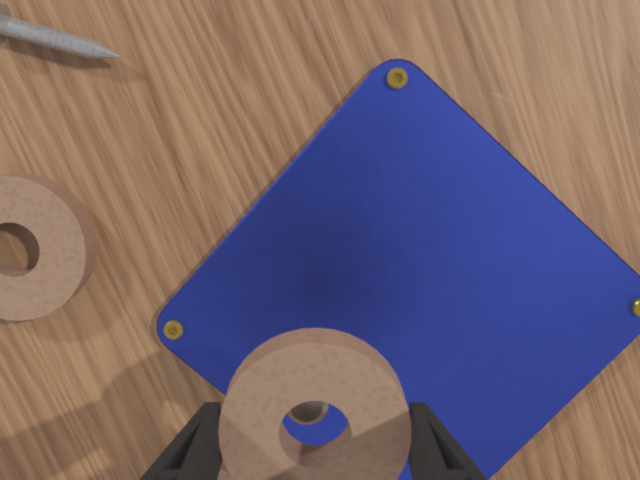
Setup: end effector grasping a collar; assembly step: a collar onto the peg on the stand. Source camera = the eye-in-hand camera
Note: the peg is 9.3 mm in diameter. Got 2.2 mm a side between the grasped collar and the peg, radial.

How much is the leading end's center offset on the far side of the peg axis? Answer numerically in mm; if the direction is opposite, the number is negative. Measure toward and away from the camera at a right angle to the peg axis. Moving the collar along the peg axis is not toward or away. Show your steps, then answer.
Leading end at (315, 413), peg at (306, 406)
Gap along the axis ≈ 5.2 mm
Pushed straight on, it lands at (315, 402)
Its miss has a component of 4.7 px toward the camera
Scale that way ≈ 4.5 px/mm
Offset = 4.7 / 4.5 = 1.0 mm
Answer: -1.0
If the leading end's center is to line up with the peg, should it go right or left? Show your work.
Leading end at (315, 413), peg at (306, 406)
Gap along the axis ≈ 5.2 mm
Pushed straight on, it lands at (315, 402)
Its miss has a component of 9.0 px right
Scale that way ≈ 4.83 px/mm
Offset = 9.0 / 4.83 = 1.9 mm
Answer: Left
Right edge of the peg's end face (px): (322, 407)
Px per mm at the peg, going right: 4.8
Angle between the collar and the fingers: 1°
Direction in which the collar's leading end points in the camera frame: [0.00, -0.20, 0.98]
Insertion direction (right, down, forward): [0.00, -0.20, 0.98]
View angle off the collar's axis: 26°
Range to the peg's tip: 14.3 cm
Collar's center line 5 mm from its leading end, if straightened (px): (315, 425)
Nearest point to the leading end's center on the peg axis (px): (305, 418)
